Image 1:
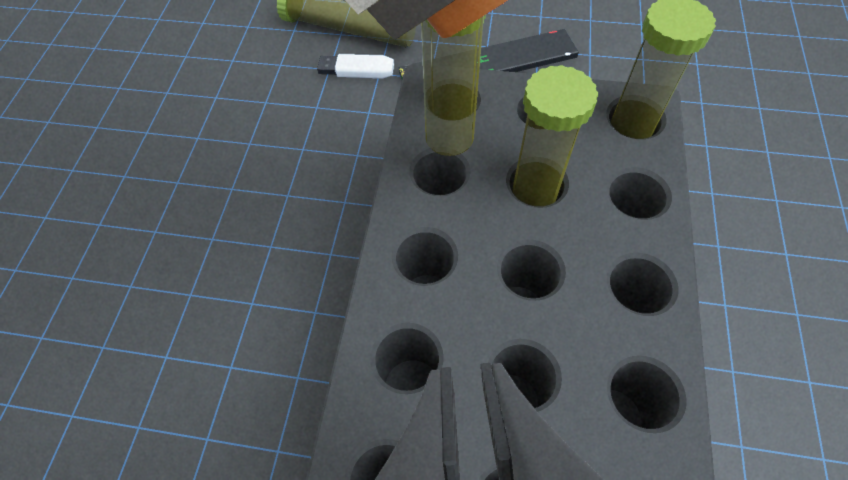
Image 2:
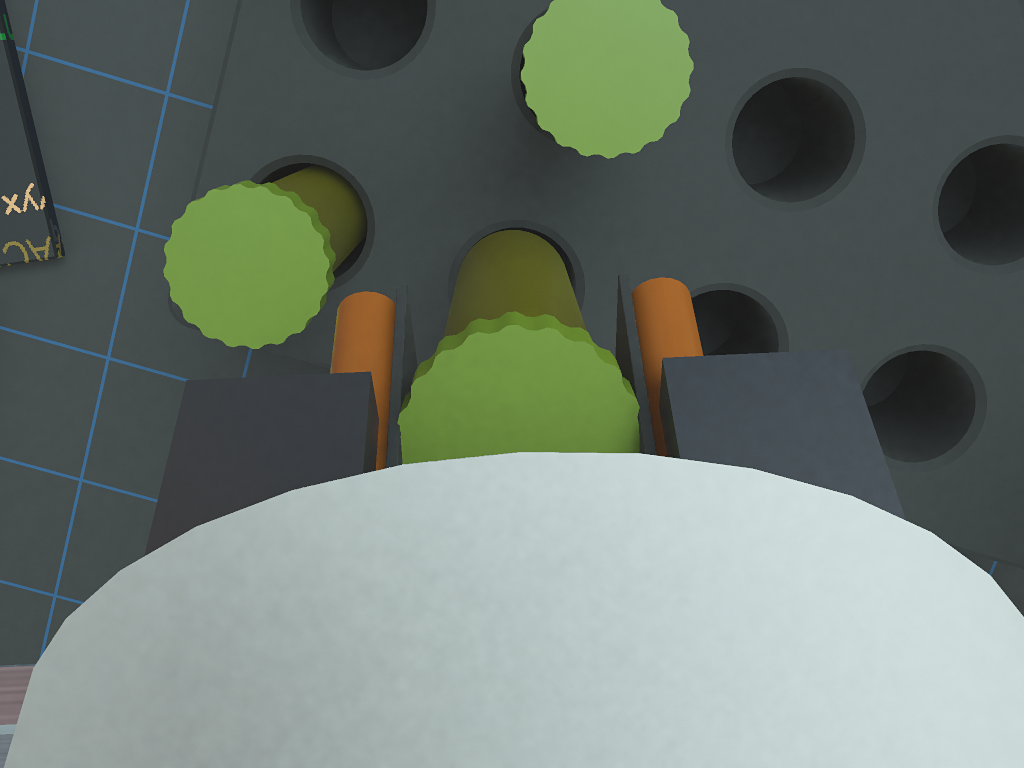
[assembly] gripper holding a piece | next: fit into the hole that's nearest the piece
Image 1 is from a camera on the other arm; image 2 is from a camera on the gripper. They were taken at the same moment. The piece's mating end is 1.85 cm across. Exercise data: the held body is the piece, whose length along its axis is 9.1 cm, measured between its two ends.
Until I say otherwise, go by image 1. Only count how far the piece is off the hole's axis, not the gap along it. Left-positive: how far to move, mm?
4 mm
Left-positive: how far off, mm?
-4 mm
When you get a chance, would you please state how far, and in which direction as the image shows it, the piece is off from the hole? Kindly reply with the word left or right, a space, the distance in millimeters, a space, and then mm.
right 4 mm
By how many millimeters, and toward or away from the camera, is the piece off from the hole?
1 mm away from the camera.
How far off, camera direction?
1 mm too far from the camera.
